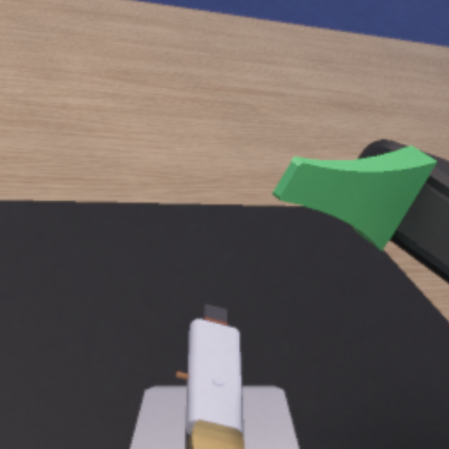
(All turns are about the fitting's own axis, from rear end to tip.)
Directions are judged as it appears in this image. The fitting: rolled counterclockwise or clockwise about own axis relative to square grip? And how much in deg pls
Clockwise, 18°

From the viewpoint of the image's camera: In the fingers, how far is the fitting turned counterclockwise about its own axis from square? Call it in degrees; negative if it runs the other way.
-18
